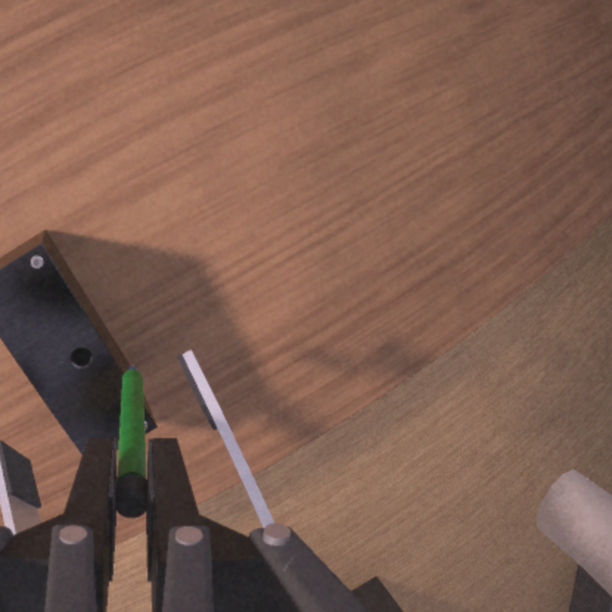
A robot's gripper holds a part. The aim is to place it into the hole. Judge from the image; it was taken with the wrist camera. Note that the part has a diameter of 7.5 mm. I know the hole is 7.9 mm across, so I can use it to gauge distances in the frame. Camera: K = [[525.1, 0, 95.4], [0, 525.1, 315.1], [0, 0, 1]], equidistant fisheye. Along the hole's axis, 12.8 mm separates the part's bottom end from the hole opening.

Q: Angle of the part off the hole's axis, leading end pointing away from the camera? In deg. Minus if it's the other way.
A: 2.3
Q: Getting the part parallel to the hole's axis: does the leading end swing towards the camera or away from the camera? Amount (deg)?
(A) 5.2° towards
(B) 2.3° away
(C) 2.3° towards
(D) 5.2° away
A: C
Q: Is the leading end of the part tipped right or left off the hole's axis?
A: Right
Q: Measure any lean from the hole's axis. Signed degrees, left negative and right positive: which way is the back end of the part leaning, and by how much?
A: -7.7°
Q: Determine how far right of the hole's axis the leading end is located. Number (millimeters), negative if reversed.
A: 19.4
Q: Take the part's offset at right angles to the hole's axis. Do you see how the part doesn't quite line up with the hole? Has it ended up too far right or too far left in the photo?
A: It's ended up too far right.
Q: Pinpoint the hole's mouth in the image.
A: [81, 358]
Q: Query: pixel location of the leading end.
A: [132, 365]
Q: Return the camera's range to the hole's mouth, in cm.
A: 22.0 cm
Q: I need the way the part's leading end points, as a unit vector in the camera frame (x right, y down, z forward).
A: [0.07, -0.24, 0.97]
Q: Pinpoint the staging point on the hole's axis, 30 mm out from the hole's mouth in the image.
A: [85, 384]
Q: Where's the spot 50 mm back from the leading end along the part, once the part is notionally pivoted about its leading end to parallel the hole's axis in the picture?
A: [154, 419]
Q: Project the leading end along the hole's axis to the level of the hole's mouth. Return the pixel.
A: [128, 355]
